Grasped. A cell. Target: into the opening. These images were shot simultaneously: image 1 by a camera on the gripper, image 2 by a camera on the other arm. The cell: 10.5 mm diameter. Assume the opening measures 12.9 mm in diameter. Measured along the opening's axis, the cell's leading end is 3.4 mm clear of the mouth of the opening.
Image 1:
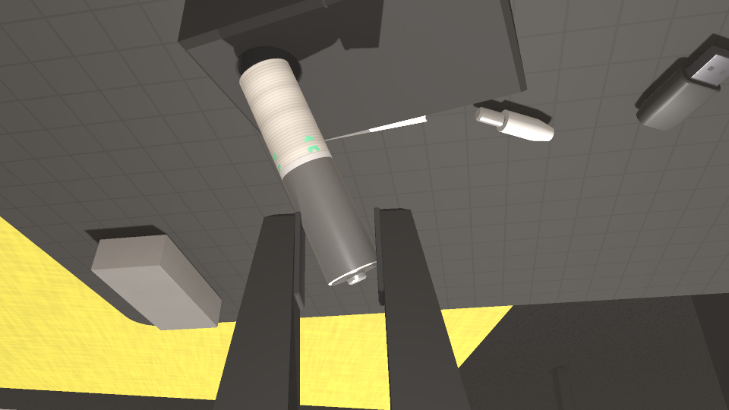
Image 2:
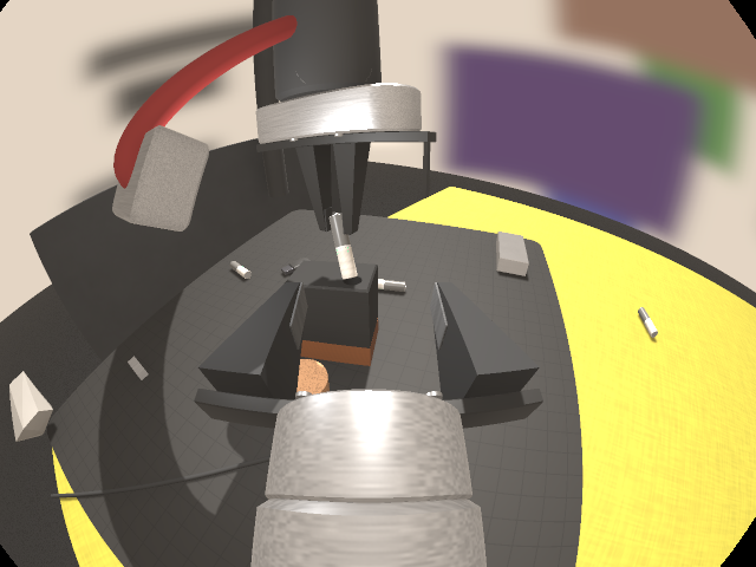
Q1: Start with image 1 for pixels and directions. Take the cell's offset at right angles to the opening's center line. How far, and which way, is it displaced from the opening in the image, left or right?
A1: 1.0 mm left
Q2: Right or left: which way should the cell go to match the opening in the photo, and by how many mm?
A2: Right, 1.0 mm
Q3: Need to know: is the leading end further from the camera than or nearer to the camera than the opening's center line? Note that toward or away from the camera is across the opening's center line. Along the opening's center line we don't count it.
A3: nearer
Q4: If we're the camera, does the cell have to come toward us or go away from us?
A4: away from us
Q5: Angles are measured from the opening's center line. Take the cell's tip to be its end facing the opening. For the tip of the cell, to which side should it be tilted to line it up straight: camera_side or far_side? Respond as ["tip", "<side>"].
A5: ["tip", "far_side"]
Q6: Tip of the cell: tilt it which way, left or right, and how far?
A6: 27° to the right
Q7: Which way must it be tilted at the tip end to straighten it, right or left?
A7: right
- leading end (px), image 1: [263, 72]
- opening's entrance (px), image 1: [269, 70]
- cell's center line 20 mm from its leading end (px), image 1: [303, 160]
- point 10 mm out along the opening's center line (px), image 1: [265, 108]
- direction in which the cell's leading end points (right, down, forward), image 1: [-0.42, -0.89, 0.19]
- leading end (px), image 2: [350, 277]
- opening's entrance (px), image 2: [352, 280]
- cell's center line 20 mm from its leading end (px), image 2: [343, 249]
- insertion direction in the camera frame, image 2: [0.02, 0.87, 0.49]
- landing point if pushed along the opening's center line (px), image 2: [350, 282]
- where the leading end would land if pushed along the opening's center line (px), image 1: [264, 59]
